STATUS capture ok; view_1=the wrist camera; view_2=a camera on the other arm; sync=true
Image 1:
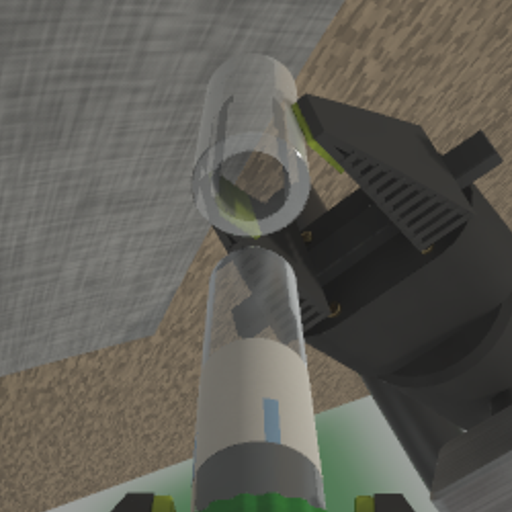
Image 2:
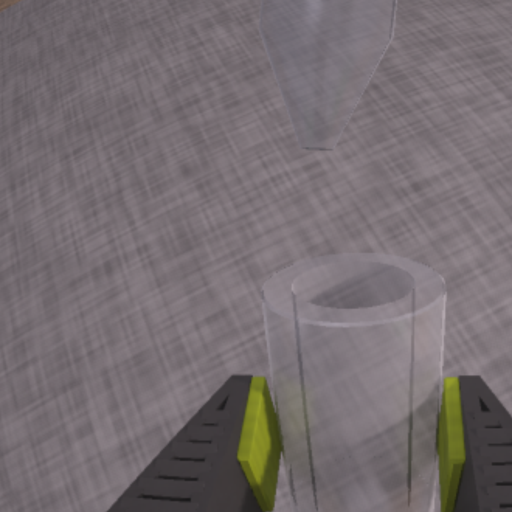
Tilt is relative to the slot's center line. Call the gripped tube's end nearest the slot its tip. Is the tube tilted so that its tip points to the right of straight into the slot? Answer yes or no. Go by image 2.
no
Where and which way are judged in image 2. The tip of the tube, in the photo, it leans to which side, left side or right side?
left
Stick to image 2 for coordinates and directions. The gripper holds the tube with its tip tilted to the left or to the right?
The tip is tilted to the left.
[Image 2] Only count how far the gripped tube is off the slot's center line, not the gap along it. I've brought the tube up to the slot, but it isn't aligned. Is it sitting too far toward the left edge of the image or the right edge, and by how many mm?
The left edge, 4.4 mm
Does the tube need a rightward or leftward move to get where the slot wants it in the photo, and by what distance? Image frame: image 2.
Rightward, 4.4 mm
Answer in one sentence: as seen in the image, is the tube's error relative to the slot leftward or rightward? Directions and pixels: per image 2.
Its error is leftward.
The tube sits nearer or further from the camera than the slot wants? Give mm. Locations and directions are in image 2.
Nearer, 4.3 mm.
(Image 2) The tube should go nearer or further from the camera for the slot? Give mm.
Further, 4.3 mm.
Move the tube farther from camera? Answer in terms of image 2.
Yes
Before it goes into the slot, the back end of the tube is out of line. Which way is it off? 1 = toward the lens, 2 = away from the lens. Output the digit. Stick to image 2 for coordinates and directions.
2
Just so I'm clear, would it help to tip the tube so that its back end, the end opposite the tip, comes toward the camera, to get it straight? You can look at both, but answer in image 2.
Yes
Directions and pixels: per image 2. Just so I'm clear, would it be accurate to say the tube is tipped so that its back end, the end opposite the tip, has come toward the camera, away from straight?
No
